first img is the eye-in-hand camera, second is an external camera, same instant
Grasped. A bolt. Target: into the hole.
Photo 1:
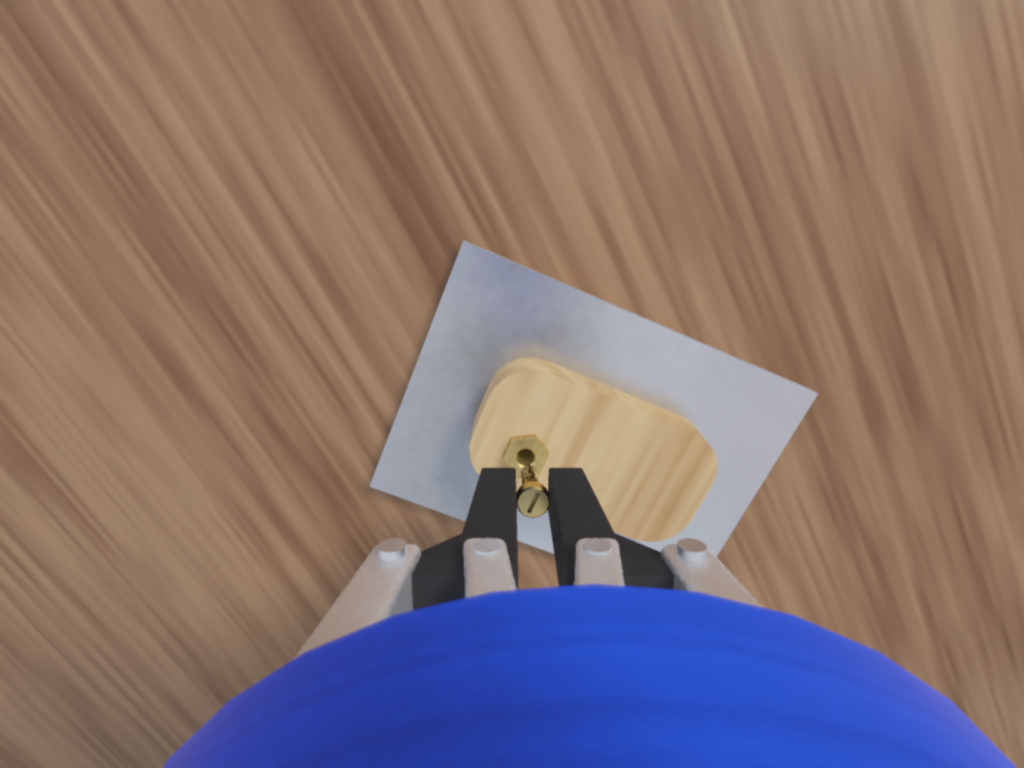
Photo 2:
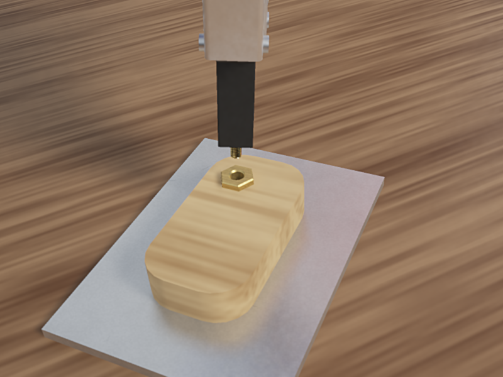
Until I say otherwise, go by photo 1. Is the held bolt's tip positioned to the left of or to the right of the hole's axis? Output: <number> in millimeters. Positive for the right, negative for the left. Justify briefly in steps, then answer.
Leading end at (528, 471), hole at (525, 458)
Gap along the axis ≈ 9.0 mm
Pushed straight in, it lands at (527, 456)
Its miss has a component of 2.2 px to the right
Scale that way ≈ 3.7 px/mm
Offset = 2.2 / 3.7 = 0.6 mm
=> 0.6
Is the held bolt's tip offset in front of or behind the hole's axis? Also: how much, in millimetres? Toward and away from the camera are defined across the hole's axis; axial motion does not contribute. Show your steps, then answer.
Photo 1: leading end at (528, 471), hole at (525, 458)
Photo 2: leading end at (235, 155), hole at (236, 174)
Let g be the gap along the axis, d the offset away from photo 1's camera, and s the offset to the right in photo 1
s ≈ 0.6 mm
In photo 1 it looks 3.5 mm out along the axis: 0.42 g + 0.91 d = 3.5
In photo 2 it looks 6.7 mm out along the axis: 0.79 g + 0.02 d - 0.61 s = 6.7
Solving: g = 9.0 mm, d = -0.3 mm
=> in front, 0.3 mm
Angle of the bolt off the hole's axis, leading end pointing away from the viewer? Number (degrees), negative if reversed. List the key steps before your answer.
If it were straight, the bolt would be seen about 26° from end-on
It's seen about 22° from end-on
Its rear end leans 26 - 22 = 4° toward the viewer, so its leading end points away from the viewer
=> 4
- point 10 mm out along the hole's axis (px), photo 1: (526, 474)
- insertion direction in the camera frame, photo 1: [0.00, -0.32, 0.95]
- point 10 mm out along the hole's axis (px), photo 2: (234, 152)
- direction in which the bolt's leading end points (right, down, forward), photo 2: [-0.02, 0.76, 0.65]
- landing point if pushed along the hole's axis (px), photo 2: (237, 175)
